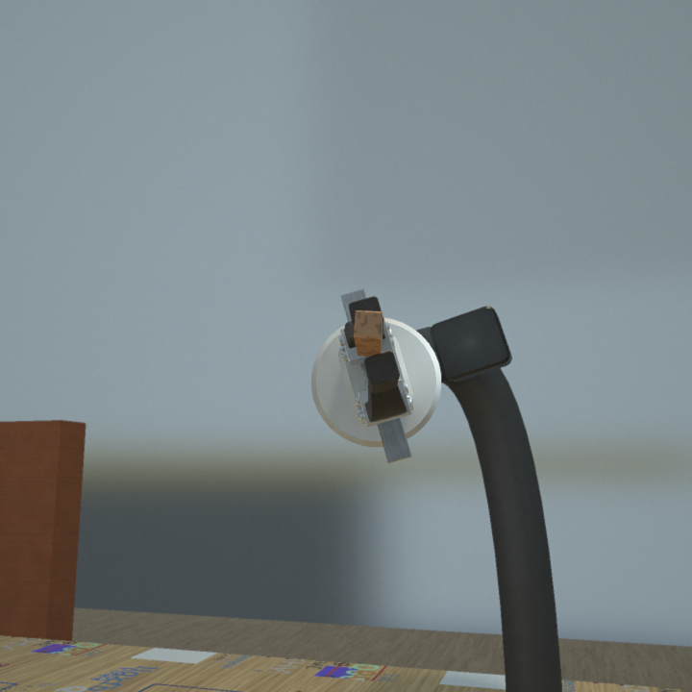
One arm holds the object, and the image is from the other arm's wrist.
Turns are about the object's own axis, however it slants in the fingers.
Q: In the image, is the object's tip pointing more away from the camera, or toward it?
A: toward
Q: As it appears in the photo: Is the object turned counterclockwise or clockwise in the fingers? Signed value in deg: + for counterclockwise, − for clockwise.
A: -19
